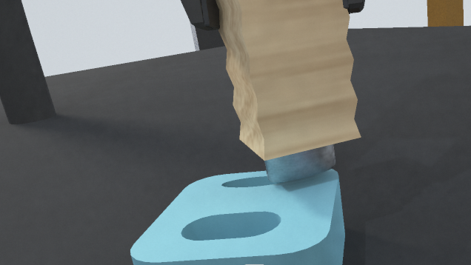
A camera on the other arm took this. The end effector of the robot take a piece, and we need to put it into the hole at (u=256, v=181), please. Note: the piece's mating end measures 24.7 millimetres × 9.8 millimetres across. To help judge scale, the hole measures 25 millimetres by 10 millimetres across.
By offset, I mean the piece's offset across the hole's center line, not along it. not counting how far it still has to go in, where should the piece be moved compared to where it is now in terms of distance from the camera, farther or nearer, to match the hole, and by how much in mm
farther, 4 mm
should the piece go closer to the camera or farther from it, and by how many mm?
farther from the camera, 4 mm
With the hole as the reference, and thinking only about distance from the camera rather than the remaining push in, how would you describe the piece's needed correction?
Further from the camera
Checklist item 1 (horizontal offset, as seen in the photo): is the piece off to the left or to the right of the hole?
Right
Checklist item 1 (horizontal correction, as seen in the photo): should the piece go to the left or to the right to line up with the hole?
Left
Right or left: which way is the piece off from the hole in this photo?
It's off to the right.
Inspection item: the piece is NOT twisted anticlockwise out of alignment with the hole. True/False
False
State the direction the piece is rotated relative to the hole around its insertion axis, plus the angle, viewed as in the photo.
counterclockwise, 28°
